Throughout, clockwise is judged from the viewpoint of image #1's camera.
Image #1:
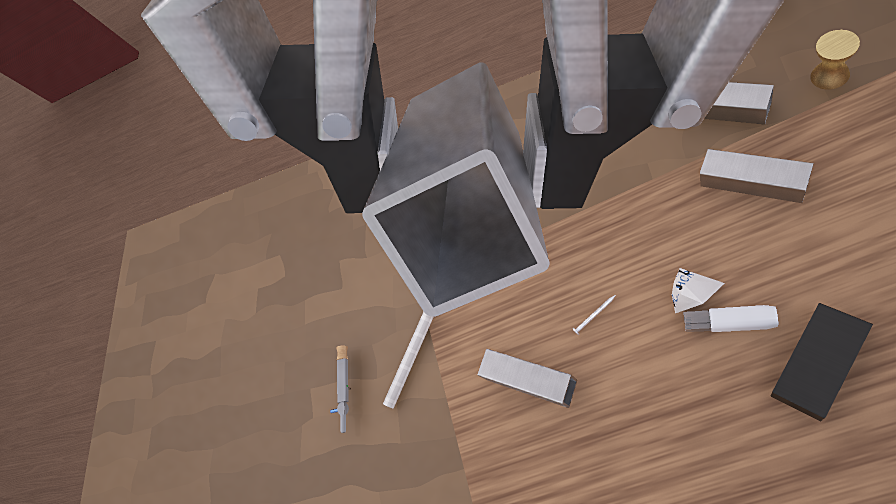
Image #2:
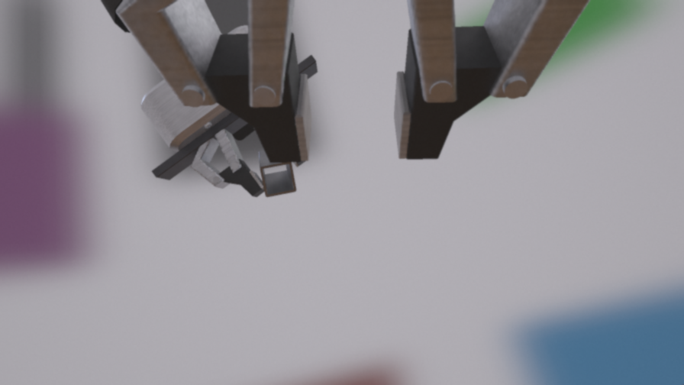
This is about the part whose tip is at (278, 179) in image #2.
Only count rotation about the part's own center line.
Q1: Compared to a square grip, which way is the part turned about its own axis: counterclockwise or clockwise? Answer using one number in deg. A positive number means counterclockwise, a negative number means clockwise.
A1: 26
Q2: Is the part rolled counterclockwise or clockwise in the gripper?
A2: Counterclockwise
